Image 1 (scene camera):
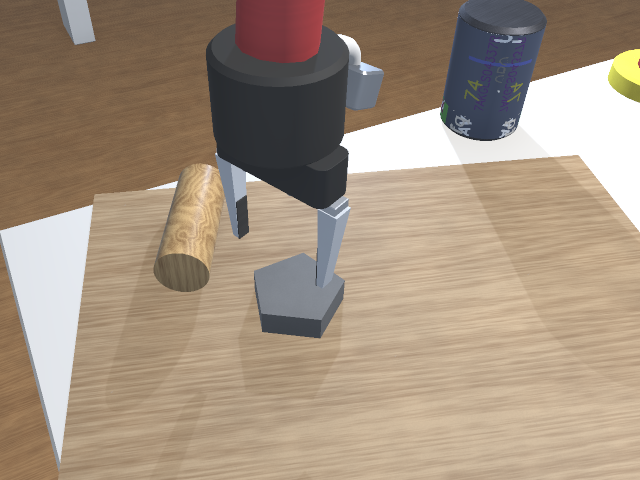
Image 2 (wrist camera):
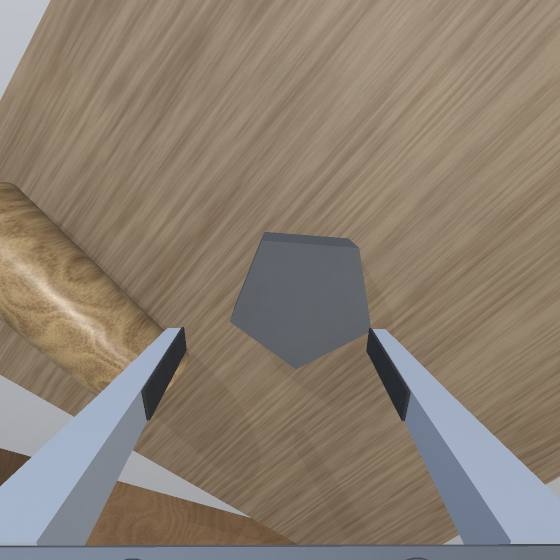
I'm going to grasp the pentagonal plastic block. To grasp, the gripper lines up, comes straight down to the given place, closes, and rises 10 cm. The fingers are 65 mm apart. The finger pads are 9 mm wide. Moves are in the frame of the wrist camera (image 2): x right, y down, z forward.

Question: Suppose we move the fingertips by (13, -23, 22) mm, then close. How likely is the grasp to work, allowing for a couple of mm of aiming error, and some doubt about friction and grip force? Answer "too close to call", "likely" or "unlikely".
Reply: likely
